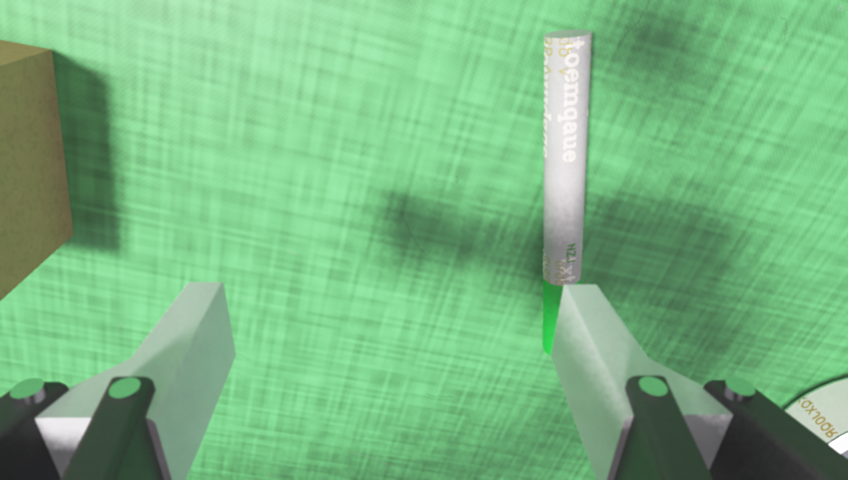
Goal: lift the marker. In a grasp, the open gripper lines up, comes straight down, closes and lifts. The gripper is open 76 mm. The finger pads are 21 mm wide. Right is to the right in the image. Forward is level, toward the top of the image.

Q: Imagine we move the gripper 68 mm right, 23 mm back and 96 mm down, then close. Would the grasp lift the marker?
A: Yes

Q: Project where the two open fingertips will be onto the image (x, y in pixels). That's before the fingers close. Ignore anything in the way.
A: [472, 216] and [654, 218]

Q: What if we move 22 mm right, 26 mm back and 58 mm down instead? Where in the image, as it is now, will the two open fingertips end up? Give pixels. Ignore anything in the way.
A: [352, 275] and [567, 276]

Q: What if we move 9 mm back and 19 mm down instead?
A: [255, 303] and [535, 304]
